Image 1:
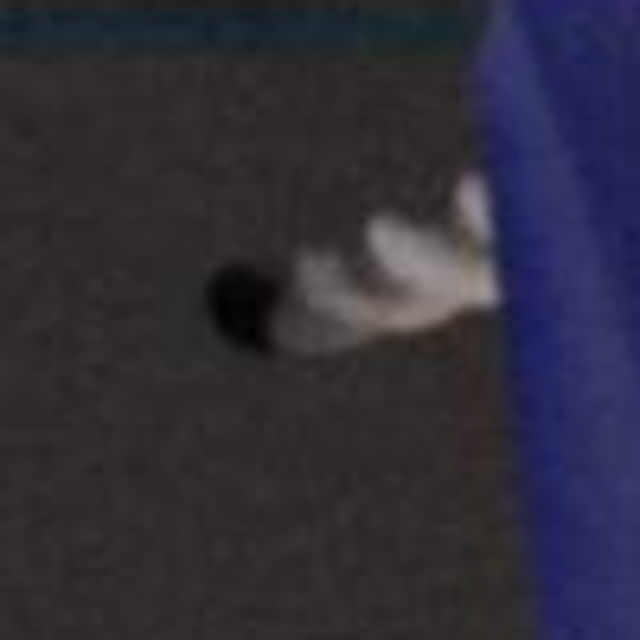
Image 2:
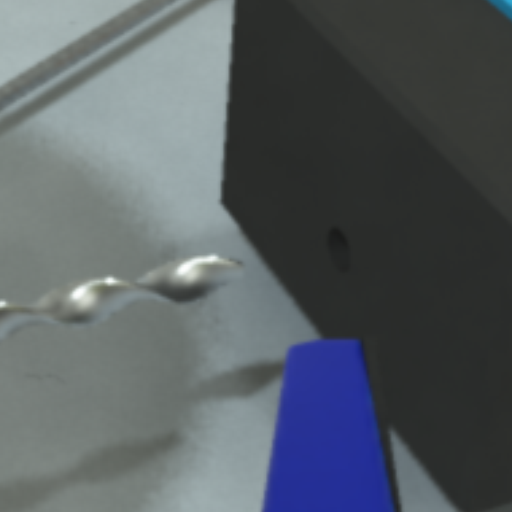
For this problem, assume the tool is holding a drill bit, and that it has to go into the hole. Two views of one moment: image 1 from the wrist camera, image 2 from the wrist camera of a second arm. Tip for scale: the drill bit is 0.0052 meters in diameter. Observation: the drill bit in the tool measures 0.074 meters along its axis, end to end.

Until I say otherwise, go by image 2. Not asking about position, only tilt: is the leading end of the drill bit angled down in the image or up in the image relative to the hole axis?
down

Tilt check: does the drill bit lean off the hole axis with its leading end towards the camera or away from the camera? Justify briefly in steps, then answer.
If it were straight, the drill bit would be seen about 68° from end-on
It's seen about 60° from end-on
Its back end leans 68 - 60 = 8° towards the camera, so its leading end points away from the camera
So: away

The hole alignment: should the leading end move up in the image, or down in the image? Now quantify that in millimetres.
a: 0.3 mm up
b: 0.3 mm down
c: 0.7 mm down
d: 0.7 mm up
c

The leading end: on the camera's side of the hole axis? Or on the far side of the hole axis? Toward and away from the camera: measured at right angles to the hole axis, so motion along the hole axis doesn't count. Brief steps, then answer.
Image 2: leading end at [233, 271], hole at [339, 250]
Image 1: leading end at [308, 303], hole at [255, 304]
Let g be the gap along the axis, d the offset away from image 2's camera, and s the offset downward in image 2
s ≈ -0.7 mm
In image 2 it looks 12.0 mm out along the axis: 0.9 g + 0.44 d = 12.0
In image 1 it looks 2.1 mm out along the axis: 0.37 g + 0.92 d - 0.16 s = 2.1
Solving: g = 15.3 mm, d = -4.0 mm
So: camera's side
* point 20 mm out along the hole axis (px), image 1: [383, 217]
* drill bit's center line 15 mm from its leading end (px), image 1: [392, 273]
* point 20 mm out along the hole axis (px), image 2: [184, 290]
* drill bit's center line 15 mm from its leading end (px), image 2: [116, 296]
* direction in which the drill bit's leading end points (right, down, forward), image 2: [0.87, -0.20, 0.45]
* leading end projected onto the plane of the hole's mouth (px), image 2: [352, 240]
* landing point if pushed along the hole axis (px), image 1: [216, 362]

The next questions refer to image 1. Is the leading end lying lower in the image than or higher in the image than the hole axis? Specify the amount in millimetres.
3.2 mm lower

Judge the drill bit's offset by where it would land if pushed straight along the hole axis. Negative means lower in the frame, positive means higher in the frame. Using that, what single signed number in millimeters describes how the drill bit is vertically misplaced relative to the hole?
-3.2 mm
